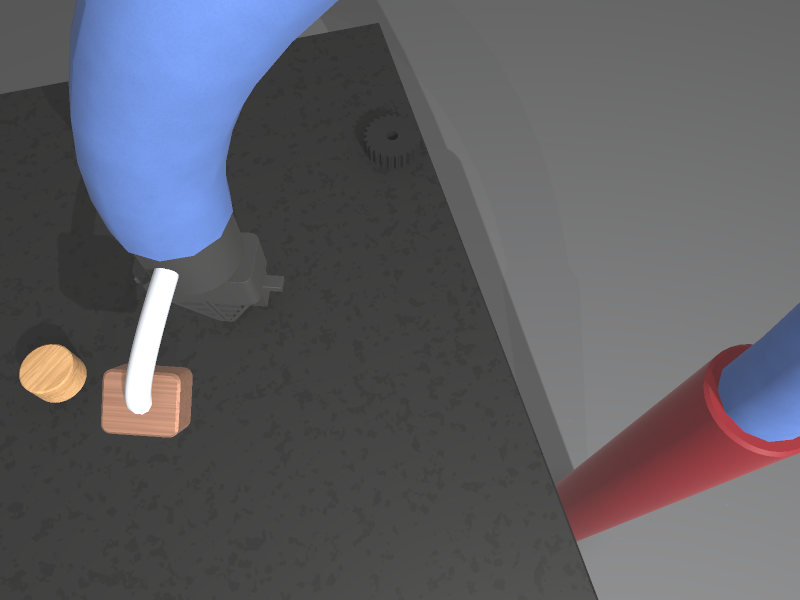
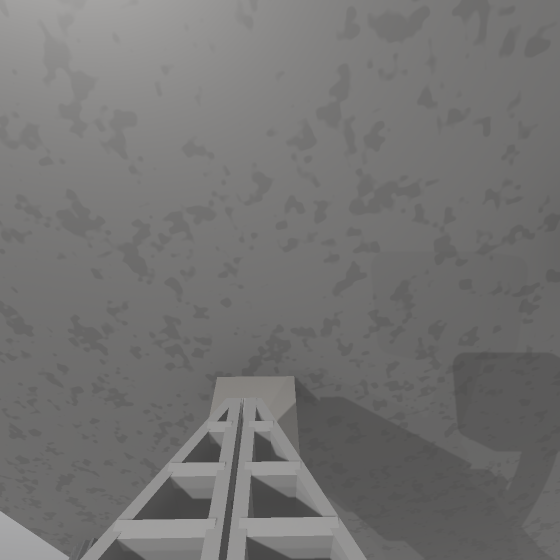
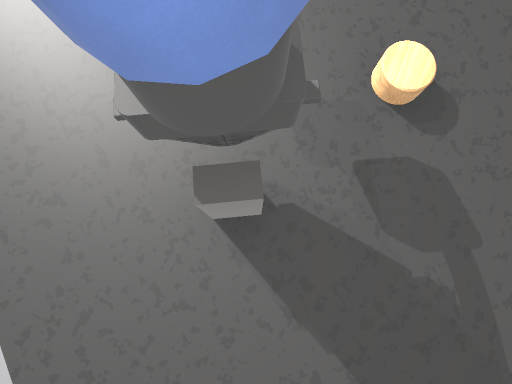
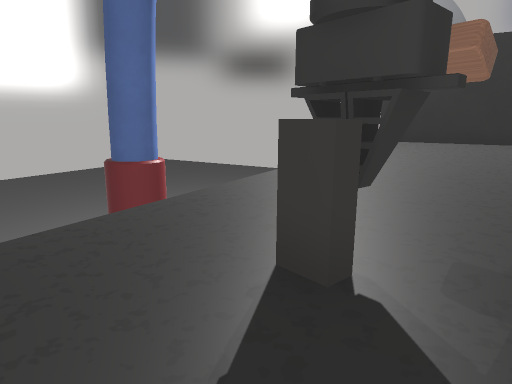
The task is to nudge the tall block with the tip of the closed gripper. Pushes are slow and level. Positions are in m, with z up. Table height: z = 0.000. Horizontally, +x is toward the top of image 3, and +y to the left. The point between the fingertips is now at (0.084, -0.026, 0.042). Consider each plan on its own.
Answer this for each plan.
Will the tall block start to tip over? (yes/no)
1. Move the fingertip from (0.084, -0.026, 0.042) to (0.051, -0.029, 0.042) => yes
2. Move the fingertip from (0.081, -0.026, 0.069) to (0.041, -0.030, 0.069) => yes
